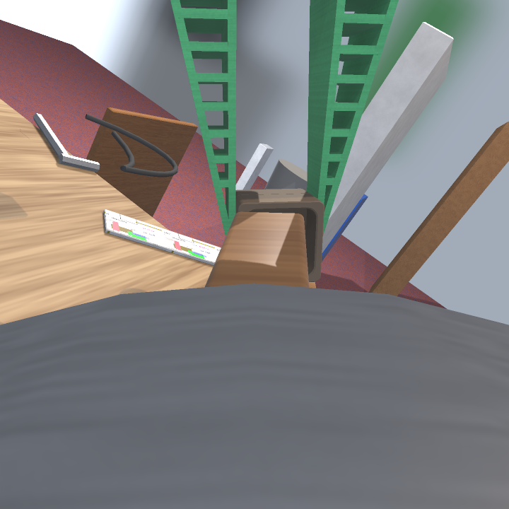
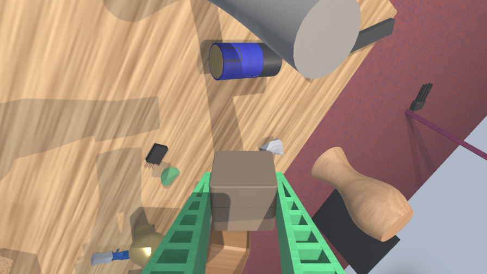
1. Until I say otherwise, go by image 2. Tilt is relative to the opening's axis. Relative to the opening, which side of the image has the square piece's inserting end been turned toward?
Right

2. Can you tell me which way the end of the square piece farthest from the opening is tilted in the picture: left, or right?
Left

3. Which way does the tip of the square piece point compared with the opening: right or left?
Right

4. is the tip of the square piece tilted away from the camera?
no

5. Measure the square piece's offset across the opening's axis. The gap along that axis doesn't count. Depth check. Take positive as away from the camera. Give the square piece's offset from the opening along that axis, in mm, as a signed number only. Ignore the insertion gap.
-3.7

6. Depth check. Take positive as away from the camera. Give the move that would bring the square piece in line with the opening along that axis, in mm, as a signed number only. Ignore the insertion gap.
+3.7

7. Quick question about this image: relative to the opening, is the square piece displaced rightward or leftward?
It's displaced leftward.
